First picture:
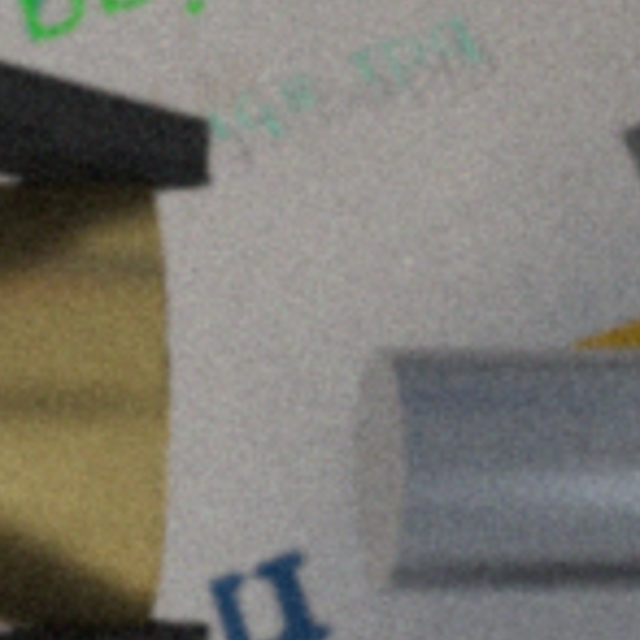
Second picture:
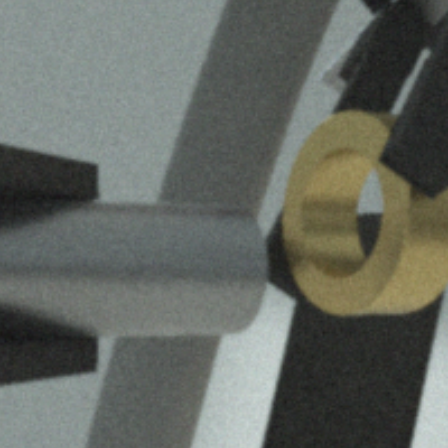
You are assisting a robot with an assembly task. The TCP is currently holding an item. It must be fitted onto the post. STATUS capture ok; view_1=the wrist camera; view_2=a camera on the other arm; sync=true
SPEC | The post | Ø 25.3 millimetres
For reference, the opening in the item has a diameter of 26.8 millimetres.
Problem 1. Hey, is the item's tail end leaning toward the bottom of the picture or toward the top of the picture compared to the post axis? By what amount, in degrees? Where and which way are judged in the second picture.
0 degrees
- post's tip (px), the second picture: [232, 270]
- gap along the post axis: 24 mm
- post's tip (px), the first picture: [376, 470]
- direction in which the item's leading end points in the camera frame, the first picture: [0.99, 0.00, 0.12]
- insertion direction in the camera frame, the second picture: [-0.93, 0.01, -0.38]
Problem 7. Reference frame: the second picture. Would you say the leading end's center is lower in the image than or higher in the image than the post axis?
higher
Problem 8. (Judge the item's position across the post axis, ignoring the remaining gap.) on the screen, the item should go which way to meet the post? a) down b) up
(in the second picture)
a
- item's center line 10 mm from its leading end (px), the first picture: [40, 404]
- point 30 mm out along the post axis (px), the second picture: [357, 271]
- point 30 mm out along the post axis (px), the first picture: [78, 470]
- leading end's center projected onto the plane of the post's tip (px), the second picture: [237, 209]
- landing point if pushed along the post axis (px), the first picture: [398, 405]
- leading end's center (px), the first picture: [147, 404]
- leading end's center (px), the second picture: [339, 213]
